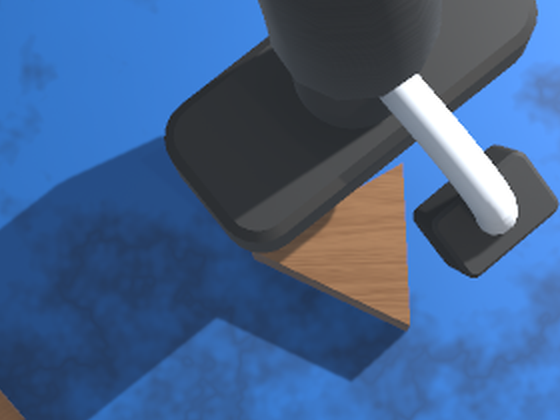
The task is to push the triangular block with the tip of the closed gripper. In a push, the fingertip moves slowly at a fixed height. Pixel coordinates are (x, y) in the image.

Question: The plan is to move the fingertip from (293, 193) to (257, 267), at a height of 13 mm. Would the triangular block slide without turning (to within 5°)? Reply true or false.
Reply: false

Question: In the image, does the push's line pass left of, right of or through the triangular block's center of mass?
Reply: Left of it

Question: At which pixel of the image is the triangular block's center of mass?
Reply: (354, 250)

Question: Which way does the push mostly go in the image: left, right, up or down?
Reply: down
